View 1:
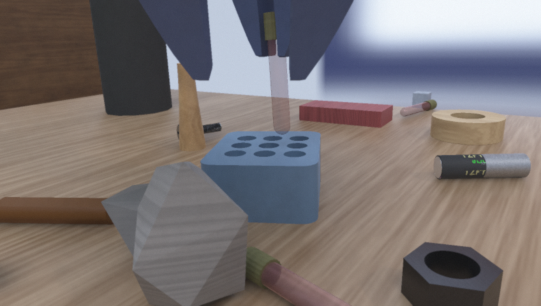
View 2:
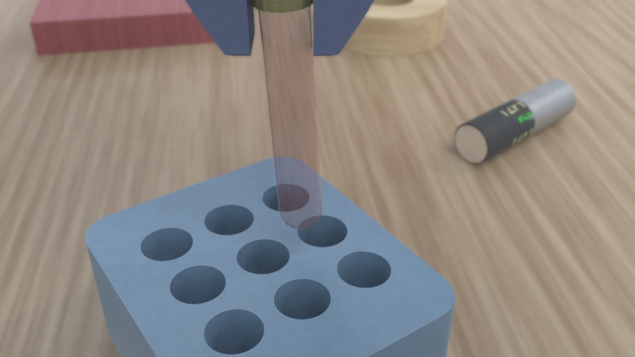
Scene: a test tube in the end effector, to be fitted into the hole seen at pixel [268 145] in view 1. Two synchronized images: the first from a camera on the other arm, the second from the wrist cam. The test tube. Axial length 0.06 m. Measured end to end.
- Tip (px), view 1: [282, 134]
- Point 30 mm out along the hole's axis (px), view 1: [266, 89]
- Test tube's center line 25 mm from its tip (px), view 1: [279, 85]
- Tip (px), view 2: [302, 224]
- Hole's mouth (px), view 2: [263, 256]
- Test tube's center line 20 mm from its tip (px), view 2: [295, 141]
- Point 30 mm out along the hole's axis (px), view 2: [255, 133]
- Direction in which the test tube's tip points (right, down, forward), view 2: [0.05, 0.82, 0.57]
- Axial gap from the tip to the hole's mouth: 7 mm
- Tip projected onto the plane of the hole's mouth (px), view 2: [302, 250]
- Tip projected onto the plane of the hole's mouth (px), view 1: [282, 147]

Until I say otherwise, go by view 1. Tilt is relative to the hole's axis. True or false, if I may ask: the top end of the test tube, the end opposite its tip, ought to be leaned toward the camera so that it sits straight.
True

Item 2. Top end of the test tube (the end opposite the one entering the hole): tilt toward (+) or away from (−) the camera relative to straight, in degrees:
-2°

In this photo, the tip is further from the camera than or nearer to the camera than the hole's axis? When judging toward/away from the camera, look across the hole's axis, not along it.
Nearer

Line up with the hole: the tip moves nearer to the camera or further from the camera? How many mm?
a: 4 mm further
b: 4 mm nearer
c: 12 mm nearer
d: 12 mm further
a

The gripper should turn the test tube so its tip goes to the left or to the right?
So the tip goes to the left.

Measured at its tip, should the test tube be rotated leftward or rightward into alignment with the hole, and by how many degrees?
Leftward, 2°

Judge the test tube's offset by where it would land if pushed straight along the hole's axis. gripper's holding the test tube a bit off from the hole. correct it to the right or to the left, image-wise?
to the left

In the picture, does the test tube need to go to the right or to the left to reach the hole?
It needs to go to the left.
